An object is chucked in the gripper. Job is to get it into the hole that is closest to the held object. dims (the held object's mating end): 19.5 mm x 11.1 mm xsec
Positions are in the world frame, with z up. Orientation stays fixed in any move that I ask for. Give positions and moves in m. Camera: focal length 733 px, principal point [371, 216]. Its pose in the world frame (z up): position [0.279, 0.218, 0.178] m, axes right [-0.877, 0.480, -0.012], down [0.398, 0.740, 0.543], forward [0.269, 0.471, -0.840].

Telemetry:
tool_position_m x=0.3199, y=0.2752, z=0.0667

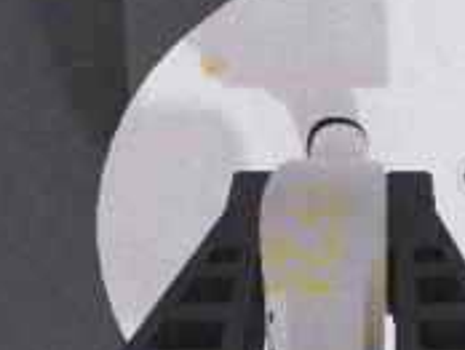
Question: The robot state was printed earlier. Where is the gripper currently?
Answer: x=0.3199, y=0.2752, z=0.0667
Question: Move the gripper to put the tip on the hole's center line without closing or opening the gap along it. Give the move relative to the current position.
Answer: x=0.0017, y=0.0008, z=0.0002
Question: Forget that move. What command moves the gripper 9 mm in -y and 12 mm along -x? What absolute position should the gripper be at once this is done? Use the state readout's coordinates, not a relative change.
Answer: x=0.3079, y=0.2662, z=0.0667
